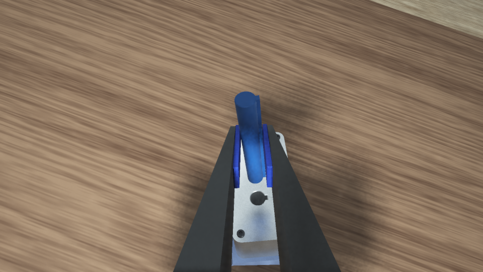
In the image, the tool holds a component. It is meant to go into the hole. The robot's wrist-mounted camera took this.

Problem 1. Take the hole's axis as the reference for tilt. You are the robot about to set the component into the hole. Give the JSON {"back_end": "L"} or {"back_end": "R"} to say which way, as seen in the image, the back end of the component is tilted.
{"back_end": "L"}
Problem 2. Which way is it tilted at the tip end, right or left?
right
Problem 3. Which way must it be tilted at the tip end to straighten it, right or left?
left
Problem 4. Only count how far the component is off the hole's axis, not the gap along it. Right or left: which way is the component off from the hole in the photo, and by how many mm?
Left, 1 mm
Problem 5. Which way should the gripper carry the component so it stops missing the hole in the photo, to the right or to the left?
It should carry it to the right.
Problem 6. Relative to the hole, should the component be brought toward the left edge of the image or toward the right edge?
It should be brought toward the right edge.
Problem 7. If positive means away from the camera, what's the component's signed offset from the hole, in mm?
+1 mm
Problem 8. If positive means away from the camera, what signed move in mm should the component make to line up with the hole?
-1 mm
